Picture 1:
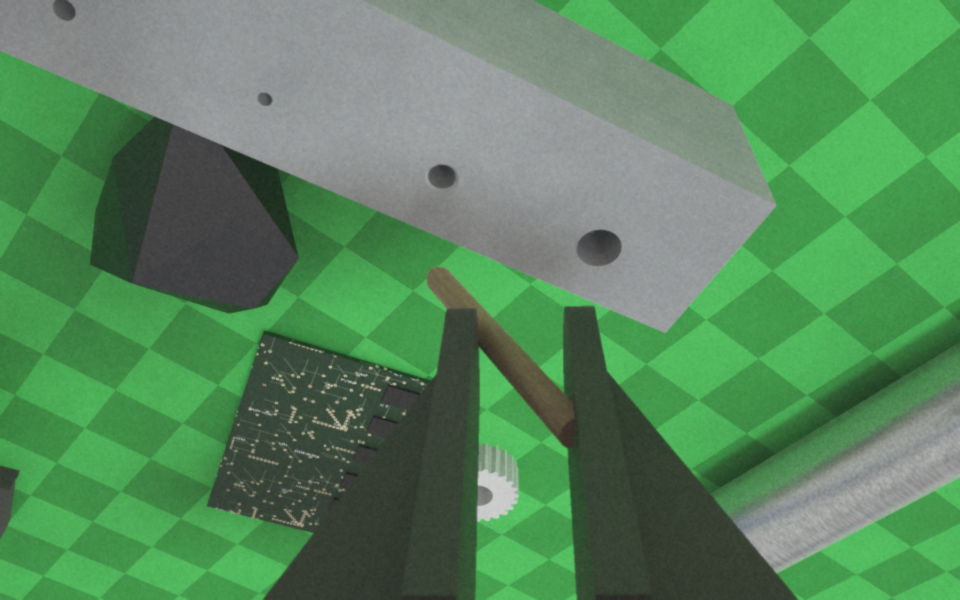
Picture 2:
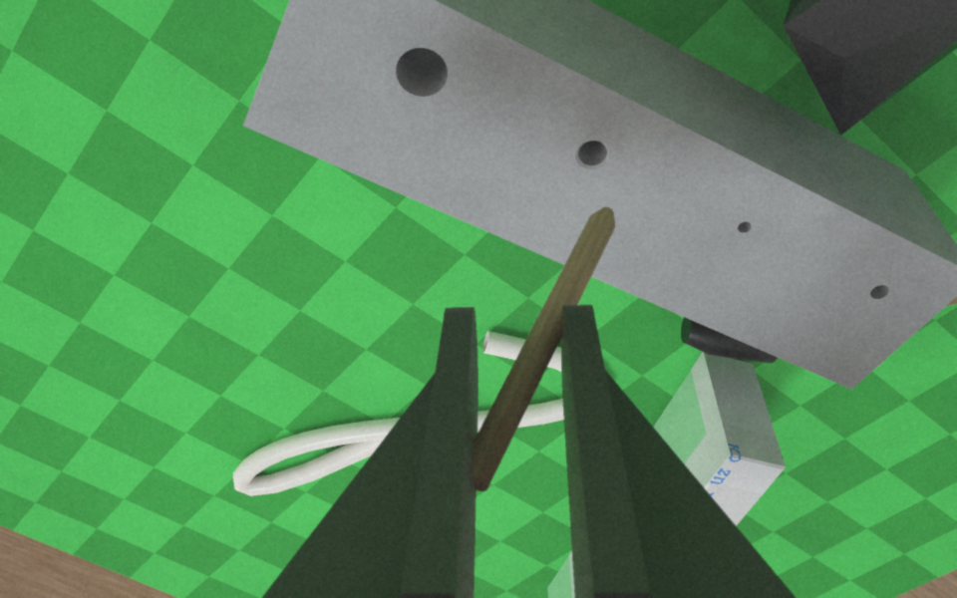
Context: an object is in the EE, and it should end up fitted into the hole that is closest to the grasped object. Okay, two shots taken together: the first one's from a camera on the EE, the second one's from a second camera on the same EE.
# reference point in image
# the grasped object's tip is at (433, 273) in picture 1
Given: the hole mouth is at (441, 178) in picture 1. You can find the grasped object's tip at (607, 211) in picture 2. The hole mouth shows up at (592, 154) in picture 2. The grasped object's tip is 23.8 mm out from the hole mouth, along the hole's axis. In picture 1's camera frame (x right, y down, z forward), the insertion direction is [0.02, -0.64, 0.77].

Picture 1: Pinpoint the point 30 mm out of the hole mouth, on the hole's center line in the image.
(430, 279)
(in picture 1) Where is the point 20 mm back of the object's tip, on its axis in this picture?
(479, 325)
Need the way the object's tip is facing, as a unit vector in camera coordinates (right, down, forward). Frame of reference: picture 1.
[-0.38, -0.40, 0.83]
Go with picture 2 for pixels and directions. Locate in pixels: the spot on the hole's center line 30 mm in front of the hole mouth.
(608, 254)
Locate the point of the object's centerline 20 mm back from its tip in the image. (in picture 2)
(559, 306)
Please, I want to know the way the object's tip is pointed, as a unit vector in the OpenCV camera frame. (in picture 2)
[0.42, -0.73, 0.54]
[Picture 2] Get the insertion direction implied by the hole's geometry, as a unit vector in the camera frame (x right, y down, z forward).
[0.02, -0.64, 0.77]
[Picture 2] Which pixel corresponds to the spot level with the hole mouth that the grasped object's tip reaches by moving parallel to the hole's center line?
(595, 136)
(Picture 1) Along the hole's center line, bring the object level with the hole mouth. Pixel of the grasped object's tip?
(441, 194)
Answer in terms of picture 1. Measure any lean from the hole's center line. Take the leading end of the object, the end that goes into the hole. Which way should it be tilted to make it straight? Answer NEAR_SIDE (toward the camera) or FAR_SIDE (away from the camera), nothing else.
NEAR_SIDE
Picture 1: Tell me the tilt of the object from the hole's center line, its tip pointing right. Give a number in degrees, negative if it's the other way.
-22
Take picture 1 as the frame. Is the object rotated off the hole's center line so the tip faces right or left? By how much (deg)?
left, 22°
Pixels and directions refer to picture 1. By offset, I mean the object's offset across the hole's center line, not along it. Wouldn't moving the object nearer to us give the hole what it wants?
Yes
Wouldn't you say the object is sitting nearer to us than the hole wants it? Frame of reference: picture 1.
No
